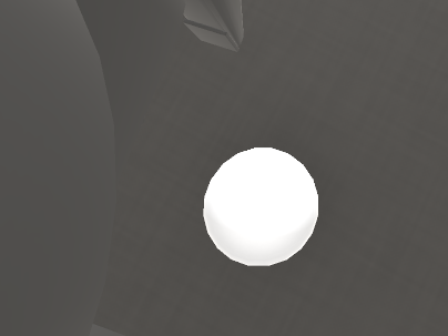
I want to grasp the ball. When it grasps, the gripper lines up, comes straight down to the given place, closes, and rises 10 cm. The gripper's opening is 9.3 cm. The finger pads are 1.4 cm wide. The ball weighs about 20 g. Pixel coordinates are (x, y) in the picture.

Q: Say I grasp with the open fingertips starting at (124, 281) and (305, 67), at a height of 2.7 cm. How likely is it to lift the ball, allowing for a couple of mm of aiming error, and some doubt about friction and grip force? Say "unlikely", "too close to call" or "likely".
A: too close to call
